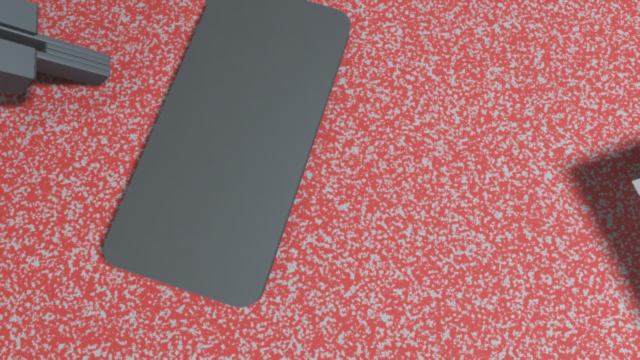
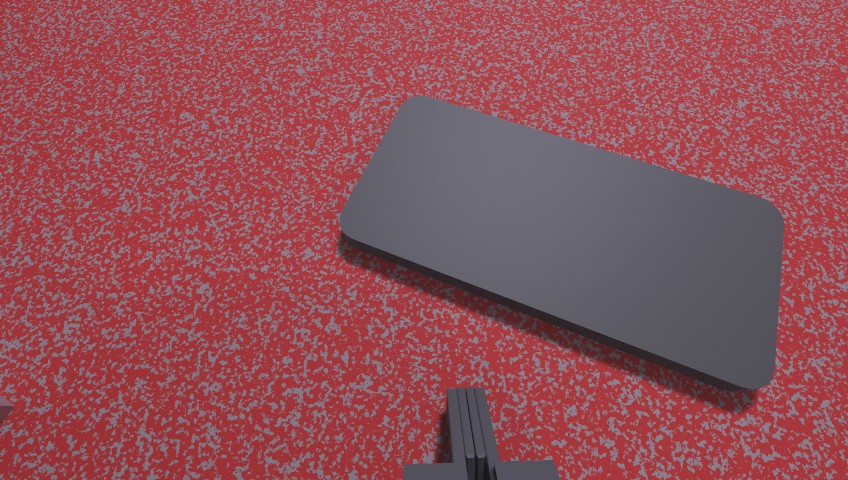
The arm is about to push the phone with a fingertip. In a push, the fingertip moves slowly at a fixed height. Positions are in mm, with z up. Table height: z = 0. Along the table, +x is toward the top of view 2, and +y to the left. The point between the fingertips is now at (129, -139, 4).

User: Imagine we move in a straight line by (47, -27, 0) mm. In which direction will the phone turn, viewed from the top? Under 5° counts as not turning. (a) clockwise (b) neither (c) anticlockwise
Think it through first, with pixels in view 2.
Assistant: The push goes from (465, 403) to (538, 256).
In view 2, it goes mostly up.
The center of mass is at (555, 223).
The push's line passes through the center of mass.
Pushing up, through the center of mass, slides it with almost no turn.
Answer: b

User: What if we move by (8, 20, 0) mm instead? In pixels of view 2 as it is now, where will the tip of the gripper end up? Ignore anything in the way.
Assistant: (398, 374)

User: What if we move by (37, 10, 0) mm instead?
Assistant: (429, 282)
